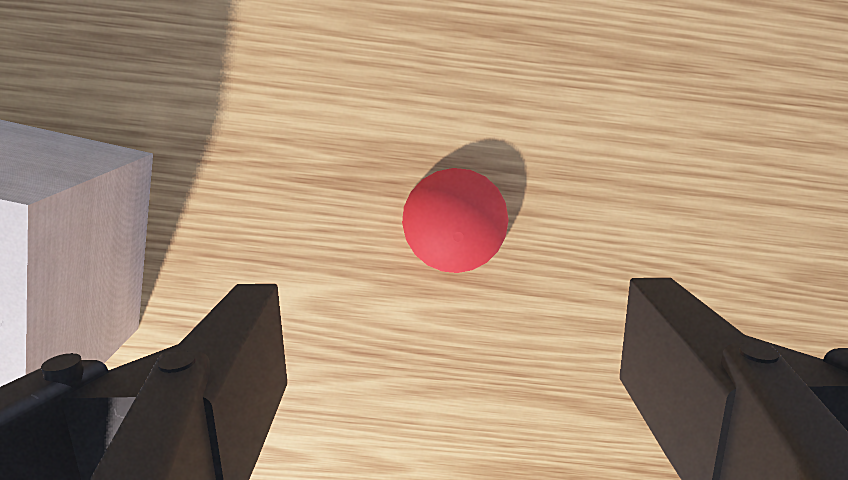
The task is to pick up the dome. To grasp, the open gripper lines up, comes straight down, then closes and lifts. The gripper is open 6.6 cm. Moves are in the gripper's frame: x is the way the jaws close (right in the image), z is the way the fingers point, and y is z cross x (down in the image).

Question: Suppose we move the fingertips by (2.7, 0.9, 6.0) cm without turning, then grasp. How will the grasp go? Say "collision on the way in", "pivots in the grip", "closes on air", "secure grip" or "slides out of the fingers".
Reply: closes on air

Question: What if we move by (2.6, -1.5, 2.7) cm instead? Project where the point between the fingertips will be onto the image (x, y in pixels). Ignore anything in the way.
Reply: (561, 218)

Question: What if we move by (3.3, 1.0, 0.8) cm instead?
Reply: (605, 354)

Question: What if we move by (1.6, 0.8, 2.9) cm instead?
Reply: (511, 306)

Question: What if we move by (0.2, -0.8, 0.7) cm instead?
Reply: (460, 278)
